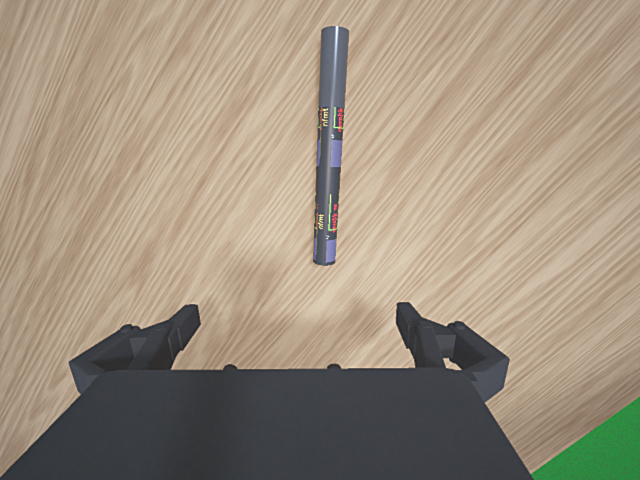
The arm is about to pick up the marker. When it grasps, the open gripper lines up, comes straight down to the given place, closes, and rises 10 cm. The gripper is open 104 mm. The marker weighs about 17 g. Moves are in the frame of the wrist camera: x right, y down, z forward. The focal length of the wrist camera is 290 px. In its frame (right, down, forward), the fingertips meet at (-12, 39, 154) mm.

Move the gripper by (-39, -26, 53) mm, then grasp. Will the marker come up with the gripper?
No.

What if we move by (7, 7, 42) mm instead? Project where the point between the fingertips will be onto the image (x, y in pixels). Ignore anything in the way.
(313, 308)

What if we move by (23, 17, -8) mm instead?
(342, 351)
